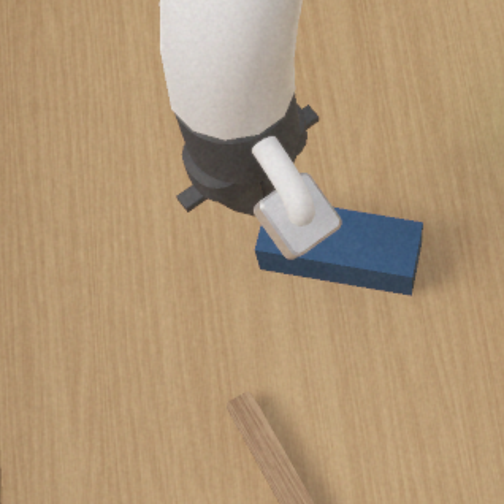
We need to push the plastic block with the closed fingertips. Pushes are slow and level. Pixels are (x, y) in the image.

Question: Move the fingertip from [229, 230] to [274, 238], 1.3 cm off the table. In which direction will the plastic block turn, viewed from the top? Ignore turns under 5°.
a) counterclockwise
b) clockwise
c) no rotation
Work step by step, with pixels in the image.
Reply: In the image, it goes mostly right.
The center of mass is at [340, 246].
The push's line passes through the center of mass.
Pushing right, through the center of mass, slides it with almost no turn.
Answer: c
